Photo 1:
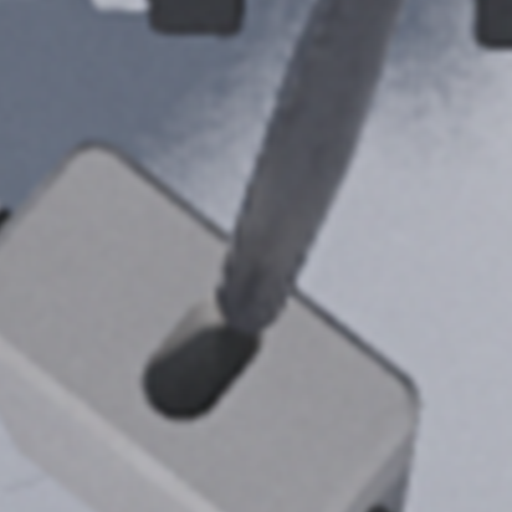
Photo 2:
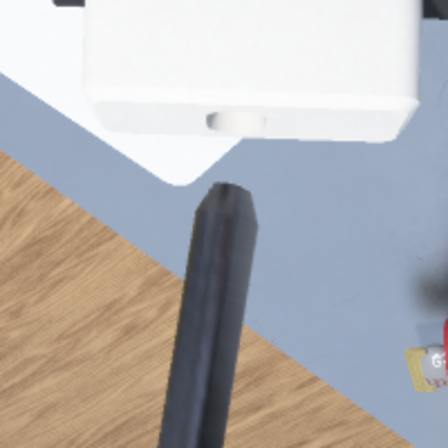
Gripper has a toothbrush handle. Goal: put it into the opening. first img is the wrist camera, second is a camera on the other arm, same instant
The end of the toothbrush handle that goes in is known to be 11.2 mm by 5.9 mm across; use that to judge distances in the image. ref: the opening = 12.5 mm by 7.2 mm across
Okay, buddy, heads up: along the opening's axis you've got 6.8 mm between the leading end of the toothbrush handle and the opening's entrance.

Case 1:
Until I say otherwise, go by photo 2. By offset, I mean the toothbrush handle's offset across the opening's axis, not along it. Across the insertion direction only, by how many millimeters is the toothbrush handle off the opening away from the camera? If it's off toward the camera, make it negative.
+7 mm
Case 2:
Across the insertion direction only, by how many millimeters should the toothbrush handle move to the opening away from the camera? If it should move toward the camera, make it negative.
-7 mm
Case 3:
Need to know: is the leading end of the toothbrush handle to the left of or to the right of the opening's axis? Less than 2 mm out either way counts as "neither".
neither
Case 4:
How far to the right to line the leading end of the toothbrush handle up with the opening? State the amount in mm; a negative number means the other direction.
0
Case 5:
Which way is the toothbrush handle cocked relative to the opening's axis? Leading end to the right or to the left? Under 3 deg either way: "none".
right
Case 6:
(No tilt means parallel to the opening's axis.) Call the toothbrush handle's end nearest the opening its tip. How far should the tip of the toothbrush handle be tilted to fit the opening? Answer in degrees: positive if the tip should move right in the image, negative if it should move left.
-7°
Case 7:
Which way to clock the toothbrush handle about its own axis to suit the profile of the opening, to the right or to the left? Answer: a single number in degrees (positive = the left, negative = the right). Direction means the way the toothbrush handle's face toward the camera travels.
-24
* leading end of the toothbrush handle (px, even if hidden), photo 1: (255, 275)
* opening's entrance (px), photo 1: (202, 358)
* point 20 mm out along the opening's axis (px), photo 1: (193, 294)
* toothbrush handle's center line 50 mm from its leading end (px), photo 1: (313, 129)
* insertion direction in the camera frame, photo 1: [-0.02, 0.13, 0.99]
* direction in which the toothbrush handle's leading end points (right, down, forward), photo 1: [-0.12, 0.05, 0.99]
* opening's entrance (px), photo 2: (236, 122)
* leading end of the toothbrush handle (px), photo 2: (232, 187)
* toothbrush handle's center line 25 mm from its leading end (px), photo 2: (200, 384)
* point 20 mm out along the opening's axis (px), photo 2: (230, 288)
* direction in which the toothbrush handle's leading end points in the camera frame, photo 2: [0.16, -0.99, 0.03]
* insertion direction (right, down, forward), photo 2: [0.03, -1.00, 0.02]
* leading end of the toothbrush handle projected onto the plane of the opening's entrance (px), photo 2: (234, 134)
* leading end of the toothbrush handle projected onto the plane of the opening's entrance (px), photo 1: (256, 297)
